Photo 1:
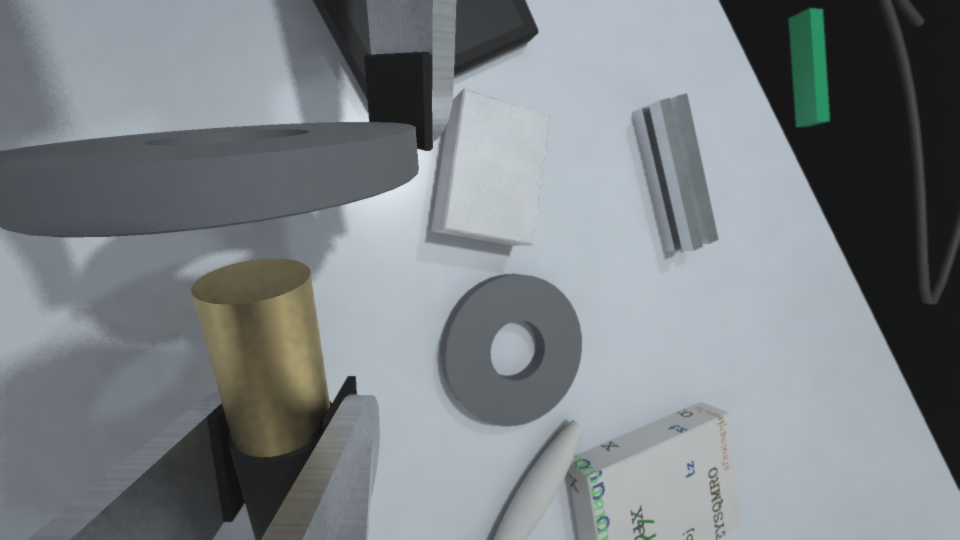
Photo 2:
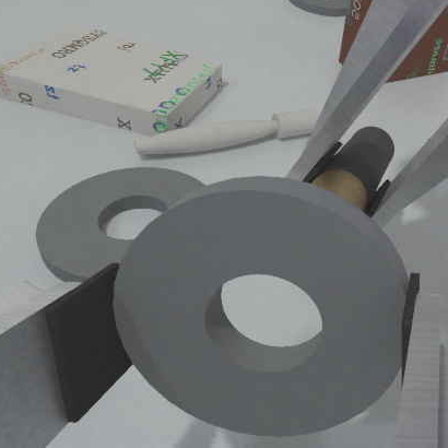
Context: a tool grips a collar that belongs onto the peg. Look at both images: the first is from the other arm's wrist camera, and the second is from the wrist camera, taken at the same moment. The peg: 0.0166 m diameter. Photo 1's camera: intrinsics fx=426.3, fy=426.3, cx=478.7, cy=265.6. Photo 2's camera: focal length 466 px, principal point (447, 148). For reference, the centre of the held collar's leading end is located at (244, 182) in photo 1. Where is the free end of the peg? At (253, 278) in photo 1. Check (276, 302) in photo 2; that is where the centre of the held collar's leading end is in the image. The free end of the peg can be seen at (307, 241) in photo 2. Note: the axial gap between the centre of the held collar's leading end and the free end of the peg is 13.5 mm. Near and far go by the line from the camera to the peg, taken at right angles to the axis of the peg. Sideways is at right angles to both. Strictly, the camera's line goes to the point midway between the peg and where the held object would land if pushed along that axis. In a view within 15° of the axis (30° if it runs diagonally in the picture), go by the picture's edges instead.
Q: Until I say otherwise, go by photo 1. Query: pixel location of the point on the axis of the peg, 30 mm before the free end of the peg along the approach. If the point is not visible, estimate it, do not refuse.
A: (210, 67)
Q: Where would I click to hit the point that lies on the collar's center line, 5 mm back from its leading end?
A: (236, 149)
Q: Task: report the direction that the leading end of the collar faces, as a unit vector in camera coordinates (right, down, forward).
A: [0.04, 0.92, 0.38]
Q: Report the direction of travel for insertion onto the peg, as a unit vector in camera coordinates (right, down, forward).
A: [-0.03, 0.92, 0.40]
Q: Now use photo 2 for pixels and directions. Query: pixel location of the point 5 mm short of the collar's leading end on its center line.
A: (267, 318)
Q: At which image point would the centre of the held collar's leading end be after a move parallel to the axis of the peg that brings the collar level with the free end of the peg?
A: (297, 269)
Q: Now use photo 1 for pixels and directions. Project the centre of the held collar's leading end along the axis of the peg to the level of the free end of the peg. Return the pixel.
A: (259, 260)
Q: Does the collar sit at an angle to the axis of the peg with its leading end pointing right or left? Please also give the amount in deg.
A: 2.5° right
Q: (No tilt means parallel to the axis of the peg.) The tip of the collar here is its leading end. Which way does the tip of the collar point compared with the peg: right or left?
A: Right
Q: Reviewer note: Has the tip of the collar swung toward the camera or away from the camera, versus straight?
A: The tip has swung 2.8° toward the camera.
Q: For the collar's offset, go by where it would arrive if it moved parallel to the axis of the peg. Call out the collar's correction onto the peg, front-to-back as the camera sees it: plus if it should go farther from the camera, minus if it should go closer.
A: -7.4 mm
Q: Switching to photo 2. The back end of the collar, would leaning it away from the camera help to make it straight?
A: No
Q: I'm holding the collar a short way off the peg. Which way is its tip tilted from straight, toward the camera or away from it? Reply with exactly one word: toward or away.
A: toward
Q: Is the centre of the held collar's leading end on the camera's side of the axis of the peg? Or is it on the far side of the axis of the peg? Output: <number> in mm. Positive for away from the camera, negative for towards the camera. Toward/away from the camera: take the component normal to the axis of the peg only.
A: +7.3
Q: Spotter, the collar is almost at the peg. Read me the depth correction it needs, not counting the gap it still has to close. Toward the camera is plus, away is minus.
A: +7.3 mm
